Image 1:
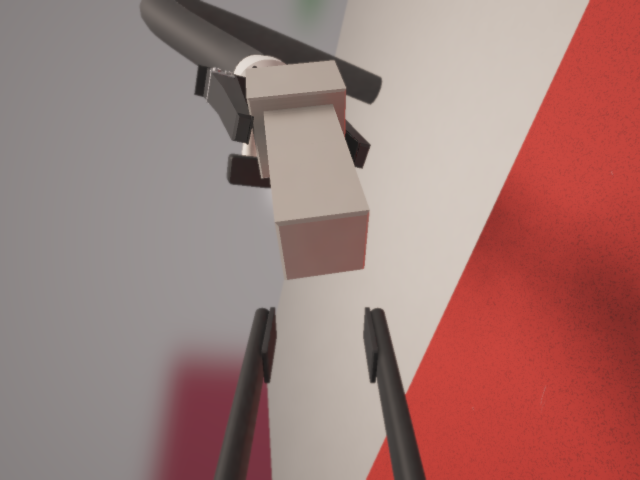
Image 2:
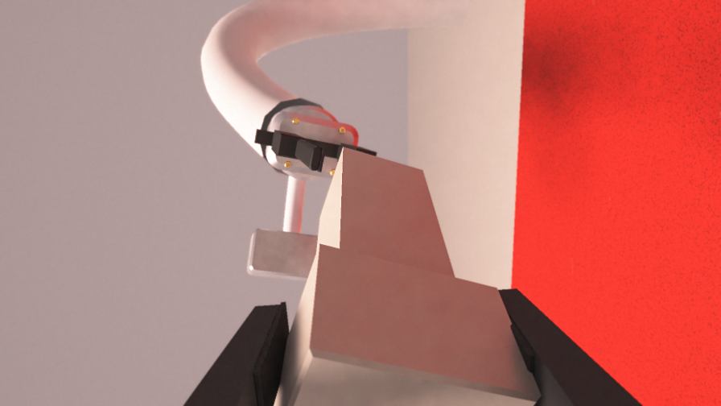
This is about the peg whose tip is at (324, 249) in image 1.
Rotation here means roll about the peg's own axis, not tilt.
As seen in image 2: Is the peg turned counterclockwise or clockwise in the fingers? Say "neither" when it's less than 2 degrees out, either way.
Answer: Clockwise
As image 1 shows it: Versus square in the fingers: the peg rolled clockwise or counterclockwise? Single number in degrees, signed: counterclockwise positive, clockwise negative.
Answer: 22
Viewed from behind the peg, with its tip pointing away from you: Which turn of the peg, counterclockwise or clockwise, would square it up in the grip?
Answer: Counterclockwise
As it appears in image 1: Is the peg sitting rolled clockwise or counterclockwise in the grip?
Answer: Counterclockwise
